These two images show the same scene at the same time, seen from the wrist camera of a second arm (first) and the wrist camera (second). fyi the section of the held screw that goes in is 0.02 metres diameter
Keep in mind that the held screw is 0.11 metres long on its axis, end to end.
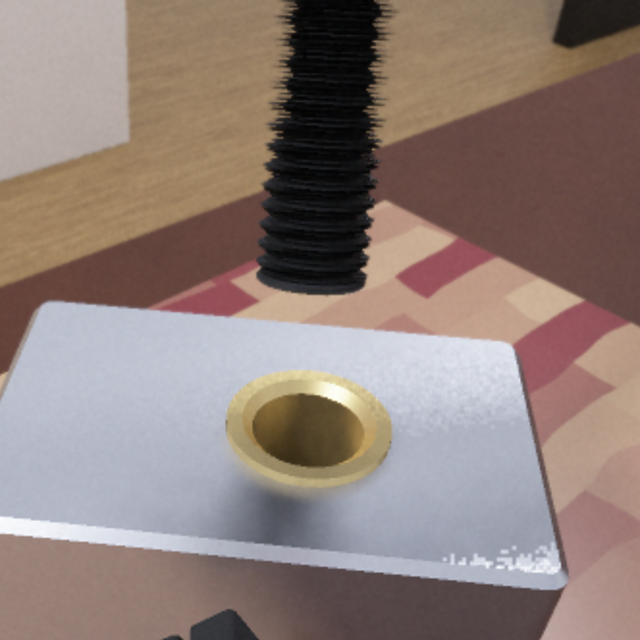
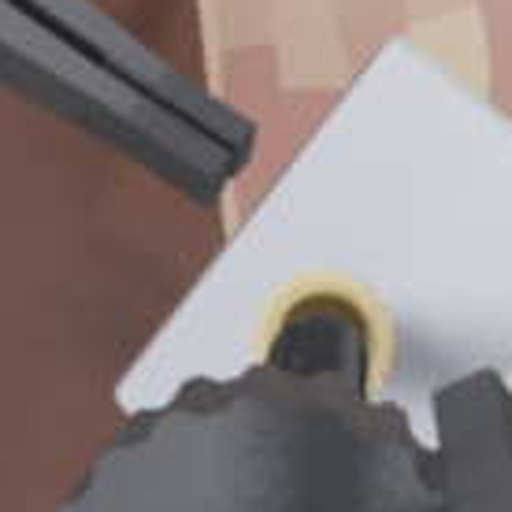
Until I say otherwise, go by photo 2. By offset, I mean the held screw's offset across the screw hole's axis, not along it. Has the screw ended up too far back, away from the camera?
No
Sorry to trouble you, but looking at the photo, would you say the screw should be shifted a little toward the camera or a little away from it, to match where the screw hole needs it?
away
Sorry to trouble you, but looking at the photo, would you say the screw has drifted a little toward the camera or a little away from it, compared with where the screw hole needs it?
toward
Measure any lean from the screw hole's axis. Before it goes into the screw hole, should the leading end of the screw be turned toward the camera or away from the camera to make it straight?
toward
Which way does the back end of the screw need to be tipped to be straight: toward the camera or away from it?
The back end needs to be tipped away from the camera.
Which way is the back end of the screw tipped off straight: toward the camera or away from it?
The back end is tipped toward the camera.
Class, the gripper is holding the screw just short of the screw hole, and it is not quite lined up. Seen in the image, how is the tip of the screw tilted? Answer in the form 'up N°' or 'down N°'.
up 13°
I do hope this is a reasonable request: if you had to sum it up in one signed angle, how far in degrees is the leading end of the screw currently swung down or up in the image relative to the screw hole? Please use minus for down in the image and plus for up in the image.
+13°
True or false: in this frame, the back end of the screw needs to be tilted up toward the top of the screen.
True
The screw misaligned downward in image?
Yes
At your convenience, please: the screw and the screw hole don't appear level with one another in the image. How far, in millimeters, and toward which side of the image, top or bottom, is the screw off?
Toward the bottom, 4 mm
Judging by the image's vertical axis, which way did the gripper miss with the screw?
Down
